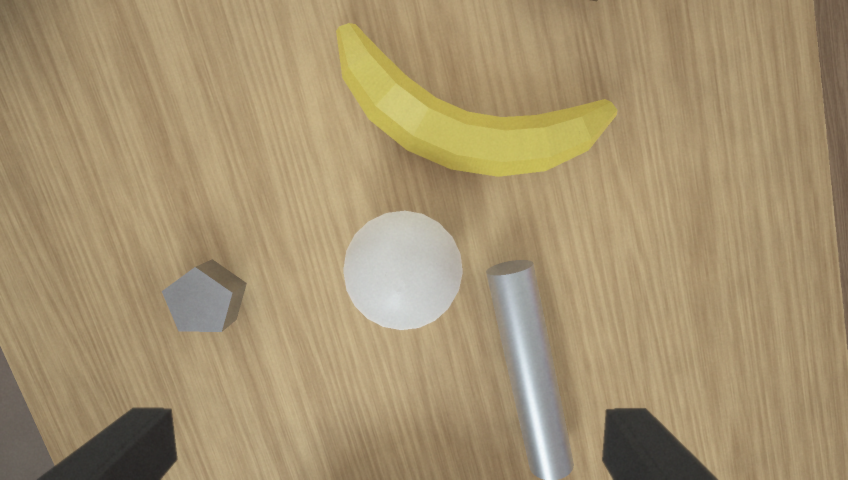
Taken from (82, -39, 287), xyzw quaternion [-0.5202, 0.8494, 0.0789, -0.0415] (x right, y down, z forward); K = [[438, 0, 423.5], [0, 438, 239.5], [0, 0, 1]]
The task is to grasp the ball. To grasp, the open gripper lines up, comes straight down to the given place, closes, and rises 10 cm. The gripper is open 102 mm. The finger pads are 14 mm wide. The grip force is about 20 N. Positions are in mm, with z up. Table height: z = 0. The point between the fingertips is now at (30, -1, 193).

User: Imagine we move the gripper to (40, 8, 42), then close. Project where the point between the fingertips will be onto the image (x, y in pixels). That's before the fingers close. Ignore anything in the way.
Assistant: (390, 263)

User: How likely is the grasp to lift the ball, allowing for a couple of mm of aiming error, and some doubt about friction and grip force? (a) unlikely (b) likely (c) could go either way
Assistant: b

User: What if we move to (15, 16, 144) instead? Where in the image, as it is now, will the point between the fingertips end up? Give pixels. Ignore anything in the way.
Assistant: (379, 402)
